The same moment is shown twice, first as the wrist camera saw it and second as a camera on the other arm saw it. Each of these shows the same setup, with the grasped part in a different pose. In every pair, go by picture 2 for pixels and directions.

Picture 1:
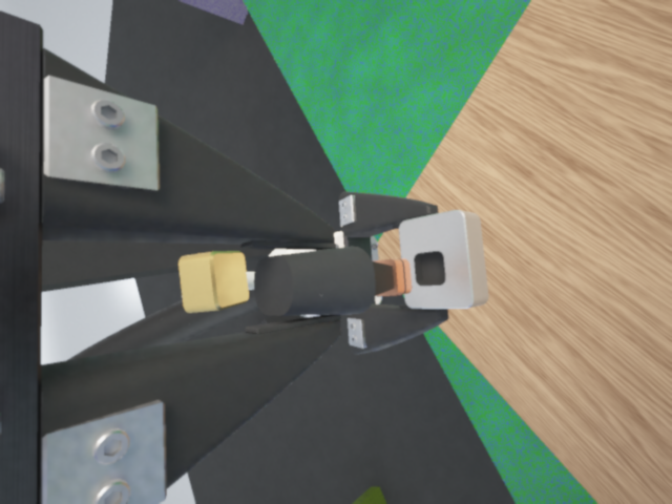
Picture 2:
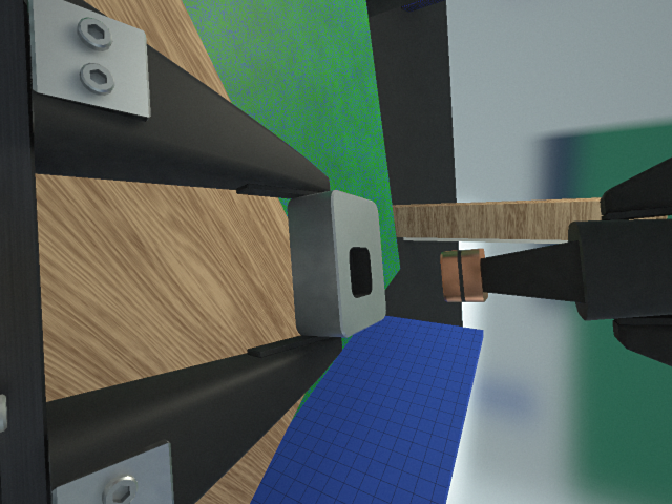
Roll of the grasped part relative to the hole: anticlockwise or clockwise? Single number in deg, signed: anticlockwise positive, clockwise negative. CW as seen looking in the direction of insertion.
0
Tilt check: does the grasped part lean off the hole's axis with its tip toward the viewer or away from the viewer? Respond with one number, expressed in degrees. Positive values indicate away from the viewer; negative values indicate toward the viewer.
0
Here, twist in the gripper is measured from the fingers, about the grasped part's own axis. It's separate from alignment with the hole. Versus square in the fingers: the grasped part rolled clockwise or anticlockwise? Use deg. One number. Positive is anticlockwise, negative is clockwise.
0
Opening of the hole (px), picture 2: (361, 271)
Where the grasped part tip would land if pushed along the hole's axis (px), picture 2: (363, 279)
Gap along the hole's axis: 26.3 mm

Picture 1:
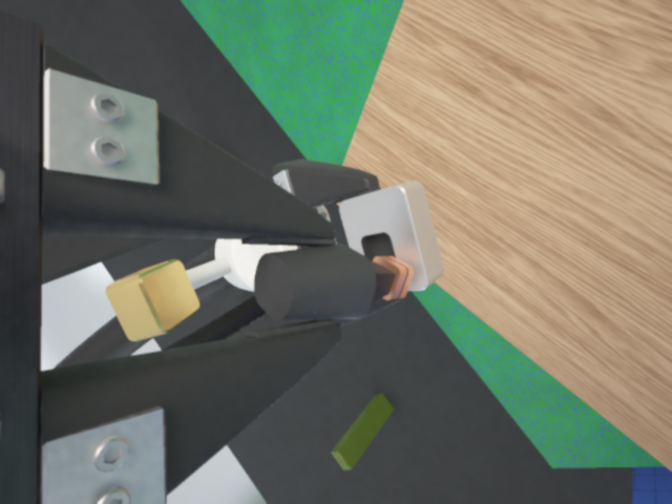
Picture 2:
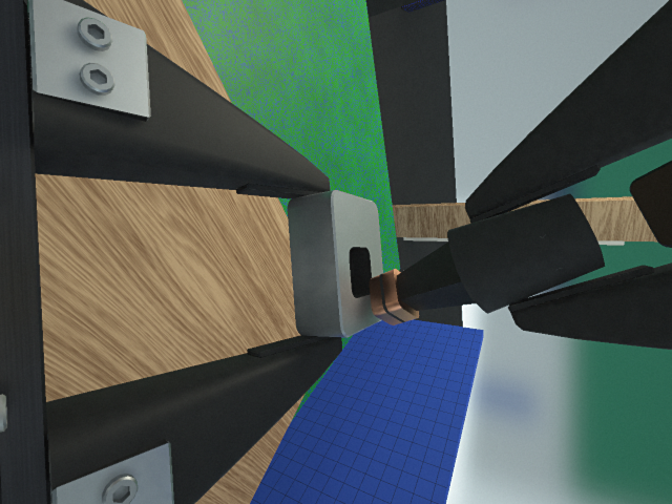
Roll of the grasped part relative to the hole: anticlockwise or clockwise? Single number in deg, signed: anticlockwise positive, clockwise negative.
-29
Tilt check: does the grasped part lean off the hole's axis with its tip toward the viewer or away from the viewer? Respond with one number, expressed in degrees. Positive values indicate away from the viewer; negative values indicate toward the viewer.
4
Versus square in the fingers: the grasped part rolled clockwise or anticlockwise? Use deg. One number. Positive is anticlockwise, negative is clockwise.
-29
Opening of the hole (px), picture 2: (361, 271)
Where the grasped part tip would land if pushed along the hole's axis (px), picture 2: (373, 302)
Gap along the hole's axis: 2.6 mm

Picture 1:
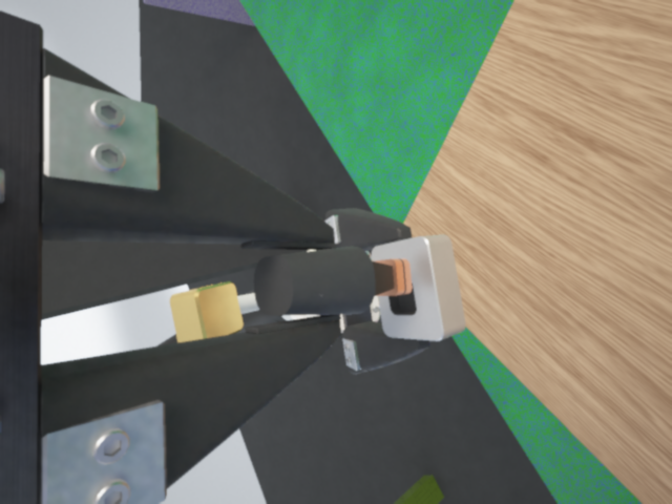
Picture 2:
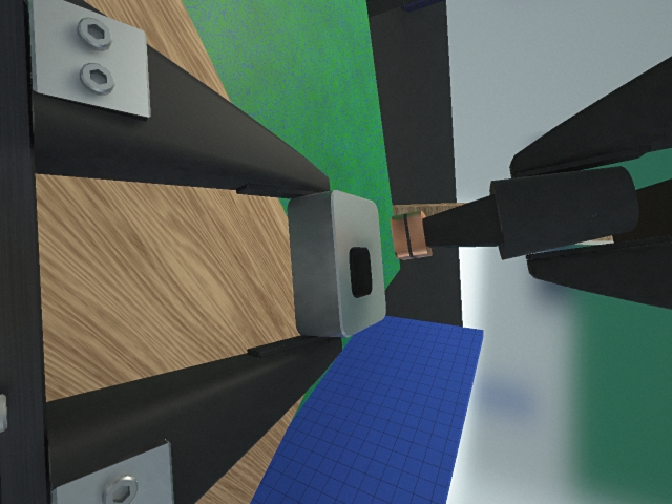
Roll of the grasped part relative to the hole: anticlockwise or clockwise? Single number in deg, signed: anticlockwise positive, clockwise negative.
-2
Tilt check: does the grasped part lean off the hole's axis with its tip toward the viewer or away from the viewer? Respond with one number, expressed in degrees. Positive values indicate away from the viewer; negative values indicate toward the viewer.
-8
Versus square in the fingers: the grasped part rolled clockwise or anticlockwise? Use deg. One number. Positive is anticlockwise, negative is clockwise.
0
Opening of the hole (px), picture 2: (361, 271)
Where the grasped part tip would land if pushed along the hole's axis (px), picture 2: (370, 242)
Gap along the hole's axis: 9.7 mm

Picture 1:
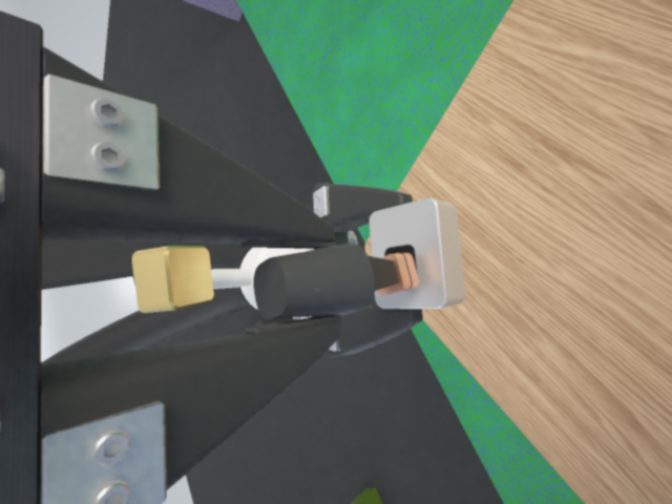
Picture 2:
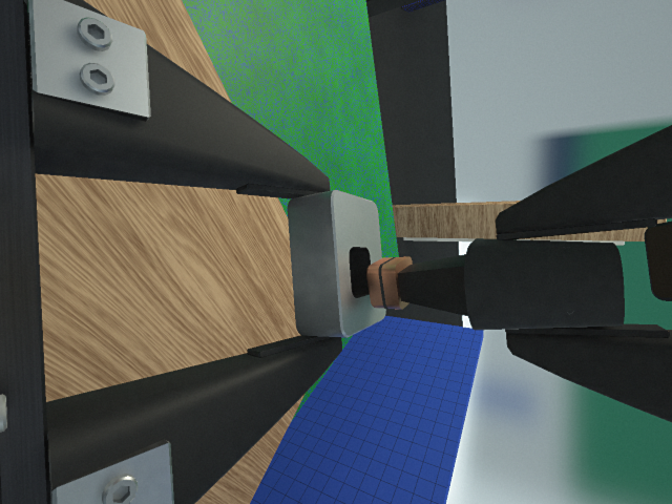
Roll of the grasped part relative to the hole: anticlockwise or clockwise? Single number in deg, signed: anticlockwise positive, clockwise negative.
11
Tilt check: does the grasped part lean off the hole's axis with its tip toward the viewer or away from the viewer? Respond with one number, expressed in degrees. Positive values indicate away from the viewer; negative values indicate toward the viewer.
5
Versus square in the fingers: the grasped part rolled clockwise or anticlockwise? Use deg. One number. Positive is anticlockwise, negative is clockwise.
11
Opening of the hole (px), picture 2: (361, 271)
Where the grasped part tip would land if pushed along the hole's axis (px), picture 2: (367, 282)
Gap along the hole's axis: 3.8 mm

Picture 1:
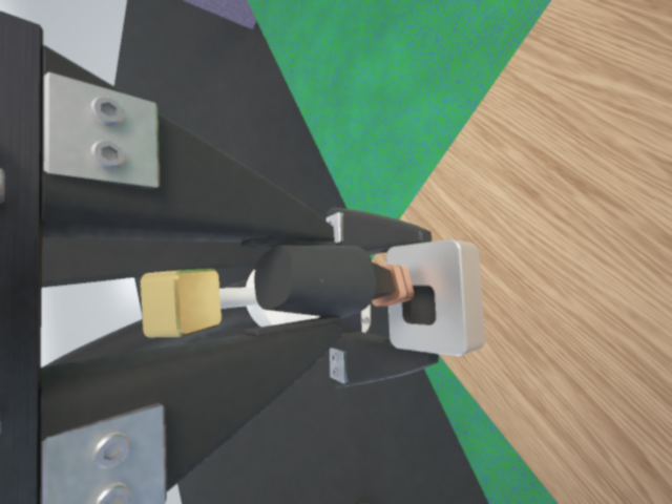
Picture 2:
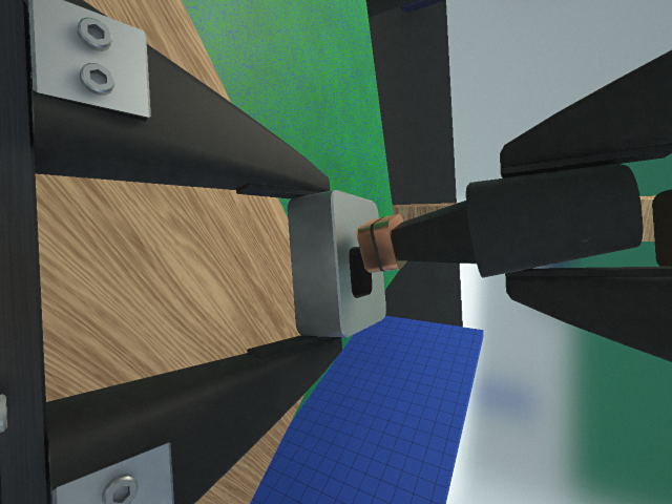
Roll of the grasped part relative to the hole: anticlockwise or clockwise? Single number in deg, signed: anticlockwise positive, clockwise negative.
16
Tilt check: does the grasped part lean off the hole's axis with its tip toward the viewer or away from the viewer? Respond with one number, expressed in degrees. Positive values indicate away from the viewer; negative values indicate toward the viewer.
0
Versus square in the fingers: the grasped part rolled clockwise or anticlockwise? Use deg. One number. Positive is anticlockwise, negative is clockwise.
15
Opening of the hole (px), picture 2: (361, 271)
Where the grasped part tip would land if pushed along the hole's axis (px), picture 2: (351, 247)
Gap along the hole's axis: 5.7 mm

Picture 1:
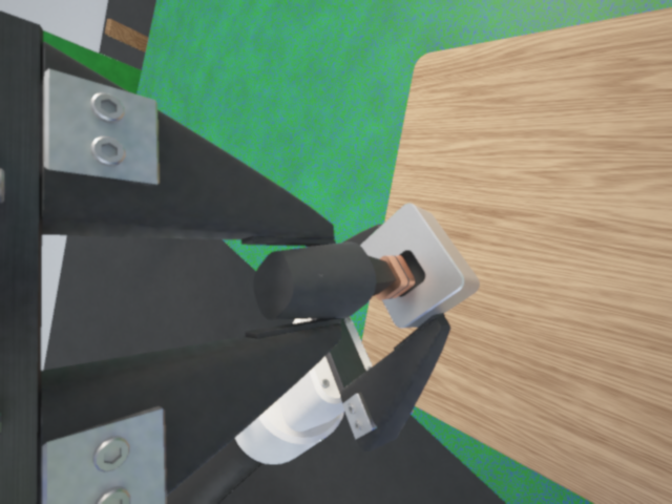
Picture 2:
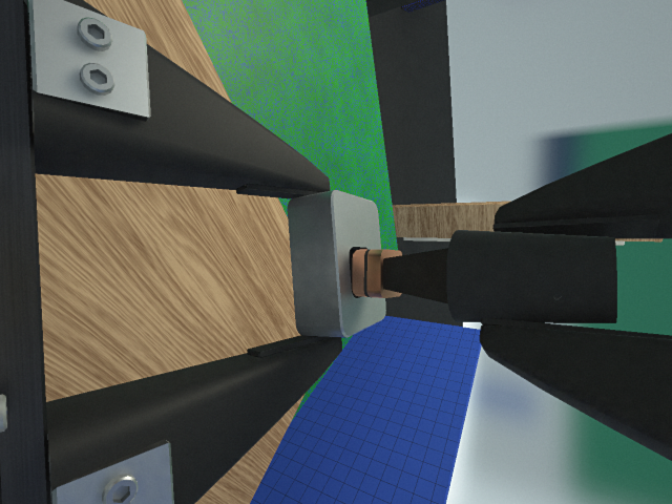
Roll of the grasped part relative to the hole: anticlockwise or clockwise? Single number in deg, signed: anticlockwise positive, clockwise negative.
-3
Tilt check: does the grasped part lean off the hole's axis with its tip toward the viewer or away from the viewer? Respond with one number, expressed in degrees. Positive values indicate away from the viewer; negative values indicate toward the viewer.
7
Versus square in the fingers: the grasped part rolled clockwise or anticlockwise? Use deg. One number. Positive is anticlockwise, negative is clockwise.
29
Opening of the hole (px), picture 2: (361, 271)
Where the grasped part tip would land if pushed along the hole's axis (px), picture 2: (358, 273)
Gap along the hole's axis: 2.1 mm
